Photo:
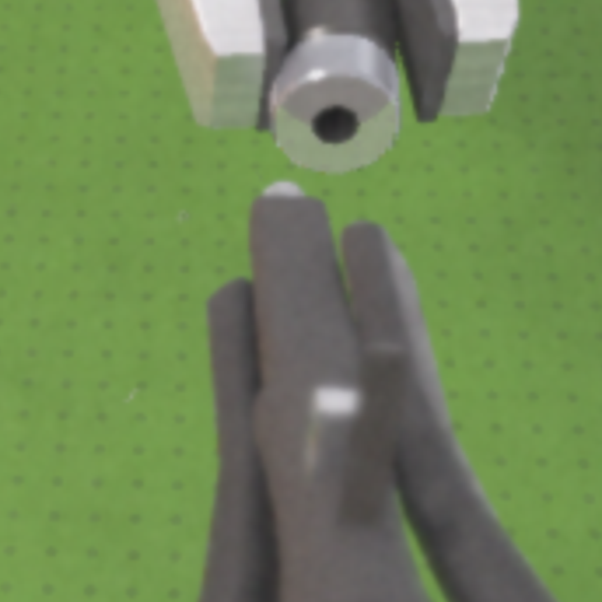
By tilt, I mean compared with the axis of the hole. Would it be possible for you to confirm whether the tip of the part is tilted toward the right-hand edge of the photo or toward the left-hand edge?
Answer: It is tilted toward the left-hand edge.
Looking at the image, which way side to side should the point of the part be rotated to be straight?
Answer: Right
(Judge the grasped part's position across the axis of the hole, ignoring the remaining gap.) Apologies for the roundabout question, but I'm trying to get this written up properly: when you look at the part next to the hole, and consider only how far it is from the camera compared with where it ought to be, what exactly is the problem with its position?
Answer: It's too close to the camera
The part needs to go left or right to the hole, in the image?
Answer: Right
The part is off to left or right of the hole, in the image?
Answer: Left
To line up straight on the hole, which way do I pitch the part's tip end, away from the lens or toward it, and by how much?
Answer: Toward the lens, 18°
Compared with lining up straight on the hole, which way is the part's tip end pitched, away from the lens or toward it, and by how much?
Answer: Away from the lens, 18°
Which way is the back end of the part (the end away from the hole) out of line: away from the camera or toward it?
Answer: Toward it
